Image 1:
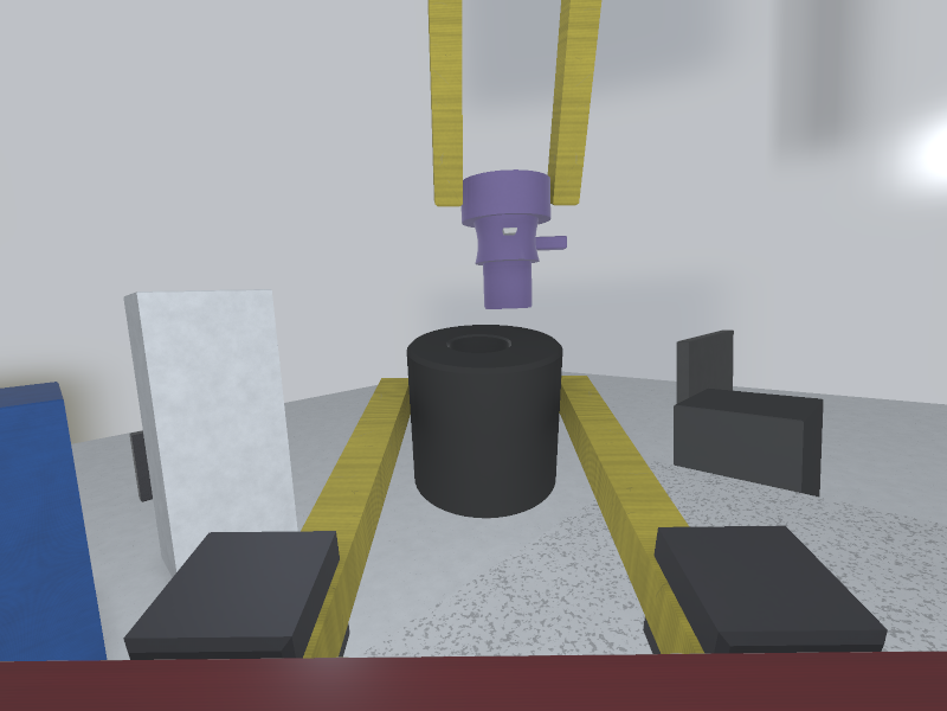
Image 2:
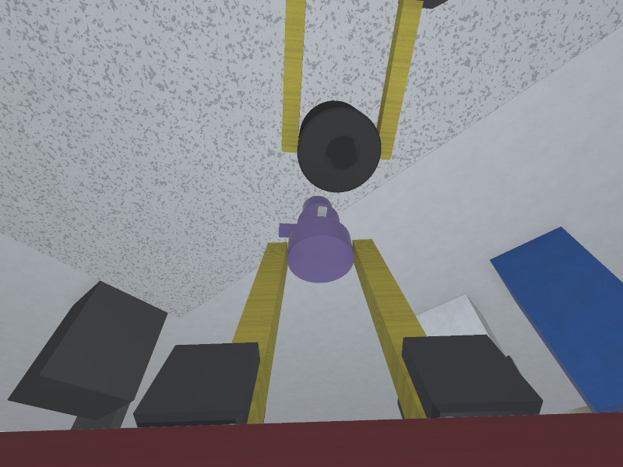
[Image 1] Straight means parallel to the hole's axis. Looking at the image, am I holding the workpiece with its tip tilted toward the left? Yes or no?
No
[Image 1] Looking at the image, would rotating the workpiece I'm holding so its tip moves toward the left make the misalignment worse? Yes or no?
No
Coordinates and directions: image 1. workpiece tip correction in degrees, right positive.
-2
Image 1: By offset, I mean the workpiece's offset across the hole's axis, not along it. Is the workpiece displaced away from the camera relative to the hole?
Yes
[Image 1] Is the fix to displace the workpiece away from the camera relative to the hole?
No
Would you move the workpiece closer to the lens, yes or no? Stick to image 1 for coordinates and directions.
Yes
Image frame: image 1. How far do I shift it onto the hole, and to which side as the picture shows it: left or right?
9.8 mm to the left
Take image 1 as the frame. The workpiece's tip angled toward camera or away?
toward
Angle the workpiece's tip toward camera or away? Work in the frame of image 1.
away
